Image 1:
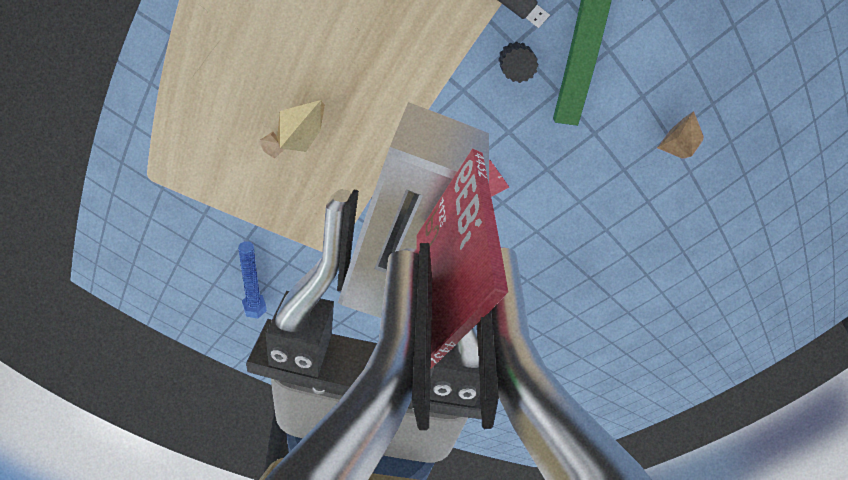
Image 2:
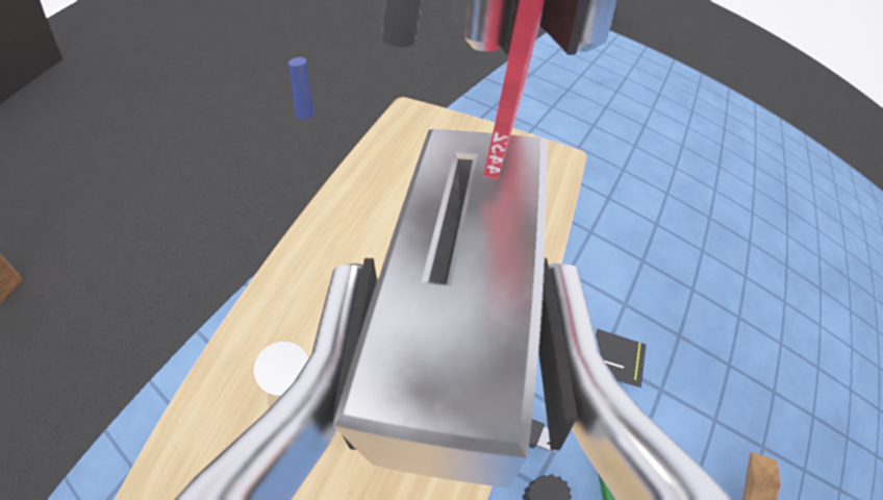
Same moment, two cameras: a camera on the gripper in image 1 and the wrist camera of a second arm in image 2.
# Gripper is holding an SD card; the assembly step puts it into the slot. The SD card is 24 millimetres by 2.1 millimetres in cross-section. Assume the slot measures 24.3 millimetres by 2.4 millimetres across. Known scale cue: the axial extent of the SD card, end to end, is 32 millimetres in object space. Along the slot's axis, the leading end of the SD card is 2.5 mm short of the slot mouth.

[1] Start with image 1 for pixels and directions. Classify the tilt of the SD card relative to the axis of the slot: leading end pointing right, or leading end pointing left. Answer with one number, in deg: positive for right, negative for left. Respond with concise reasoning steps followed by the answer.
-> Leading end at (447, 196)
30 mm back along its center line: (455, 326)
If it were straight, that would be at (428, 317)
The difference has a component of 28.7 px right
At about 6.85 px/mm, that's 28.7 / 6.85 = 4.2 mm
Its back end leans asin(4.2 / 30) = 8° that way, so its leading end points left
Answer: -8
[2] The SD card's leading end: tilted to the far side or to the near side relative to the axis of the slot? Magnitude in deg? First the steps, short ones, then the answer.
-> Leading end at (447, 196)
30 mm back along its center line: (455, 326)
If it were straight, that would be at (428, 317)
The difference has a component of 5.1 px to the far side
At about 4.23 px/mm, that's 5.1 / 4.23 = 1.2 mm
Its back end leans asin(1.2 / 30) = 2° that way, so its leading end points to the near side
Answer: Near side, 2°
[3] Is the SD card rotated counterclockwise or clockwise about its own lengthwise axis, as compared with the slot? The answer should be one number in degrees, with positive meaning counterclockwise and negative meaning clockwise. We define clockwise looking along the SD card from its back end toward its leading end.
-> -6
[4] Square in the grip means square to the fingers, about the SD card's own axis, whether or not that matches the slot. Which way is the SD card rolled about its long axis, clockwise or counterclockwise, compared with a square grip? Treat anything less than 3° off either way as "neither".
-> Clockwise
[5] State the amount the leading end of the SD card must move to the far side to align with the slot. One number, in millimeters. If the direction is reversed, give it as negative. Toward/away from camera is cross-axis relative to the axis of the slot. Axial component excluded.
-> 15.2
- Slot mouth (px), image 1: (396, 235)
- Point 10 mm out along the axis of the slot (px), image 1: (387, 267)
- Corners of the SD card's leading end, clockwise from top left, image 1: (472, 147), (482, 152), (425, 237), (416, 234)
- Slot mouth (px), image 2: (453, 210)
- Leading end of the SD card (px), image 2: (505, 130)
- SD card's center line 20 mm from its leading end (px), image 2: (530, 19)
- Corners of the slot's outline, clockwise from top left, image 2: (457, 155), (473, 156), (446, 281), (427, 279)
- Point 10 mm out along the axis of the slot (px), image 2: (450, 154)
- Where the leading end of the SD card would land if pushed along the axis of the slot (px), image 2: (504, 143)
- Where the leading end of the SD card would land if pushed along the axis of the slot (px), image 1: (448, 189)
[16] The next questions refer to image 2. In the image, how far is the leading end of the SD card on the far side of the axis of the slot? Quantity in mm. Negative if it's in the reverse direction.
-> 15.7
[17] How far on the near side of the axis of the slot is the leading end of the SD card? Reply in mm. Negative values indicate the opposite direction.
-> -15.7
